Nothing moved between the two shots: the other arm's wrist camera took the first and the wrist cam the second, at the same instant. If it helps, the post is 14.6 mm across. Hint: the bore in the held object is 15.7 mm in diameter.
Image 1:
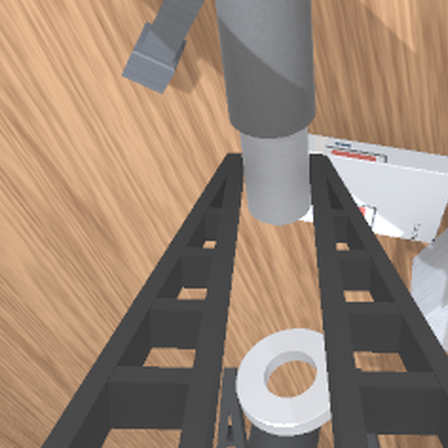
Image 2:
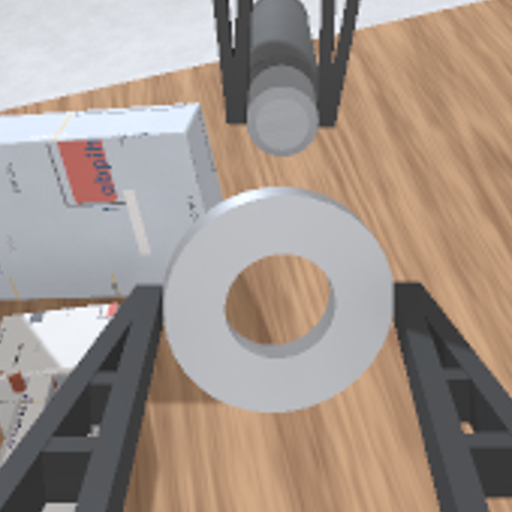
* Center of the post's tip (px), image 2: (282, 124)
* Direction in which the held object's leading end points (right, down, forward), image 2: [-0.14, -0.26, 0.96]

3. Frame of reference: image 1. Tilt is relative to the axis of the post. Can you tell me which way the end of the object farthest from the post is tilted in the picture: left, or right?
Right

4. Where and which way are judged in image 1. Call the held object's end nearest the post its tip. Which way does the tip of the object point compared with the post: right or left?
Left
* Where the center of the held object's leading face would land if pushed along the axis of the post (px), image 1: (274, 187)

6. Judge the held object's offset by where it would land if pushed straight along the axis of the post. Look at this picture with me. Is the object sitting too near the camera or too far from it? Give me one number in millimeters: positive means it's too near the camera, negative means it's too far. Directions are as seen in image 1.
-8.2 mm
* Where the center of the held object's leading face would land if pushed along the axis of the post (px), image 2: (274, 163)
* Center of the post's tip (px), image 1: (280, 209)
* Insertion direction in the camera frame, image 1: [-0.07, -0.86, -0.51]
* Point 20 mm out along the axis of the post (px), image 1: (285, 272)
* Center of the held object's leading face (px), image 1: (290, 373)
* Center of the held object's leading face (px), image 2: (275, 294)
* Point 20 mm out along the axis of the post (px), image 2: (283, 150)

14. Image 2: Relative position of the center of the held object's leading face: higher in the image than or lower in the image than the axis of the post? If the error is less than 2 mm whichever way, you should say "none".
Lower
